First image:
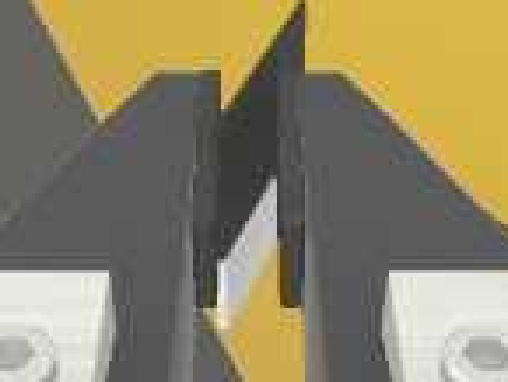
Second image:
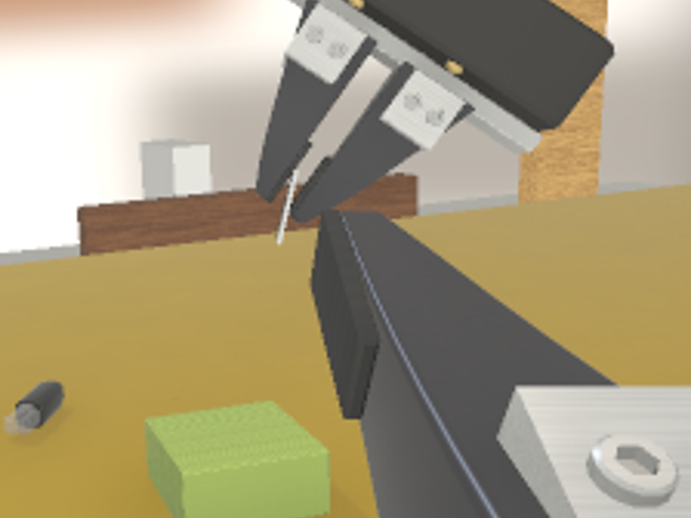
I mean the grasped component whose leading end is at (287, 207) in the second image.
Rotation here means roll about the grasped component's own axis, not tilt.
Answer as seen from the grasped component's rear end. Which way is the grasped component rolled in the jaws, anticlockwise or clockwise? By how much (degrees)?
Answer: Clockwise, 22°

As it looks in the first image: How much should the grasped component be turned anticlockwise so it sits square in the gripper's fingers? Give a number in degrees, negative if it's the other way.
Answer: 22
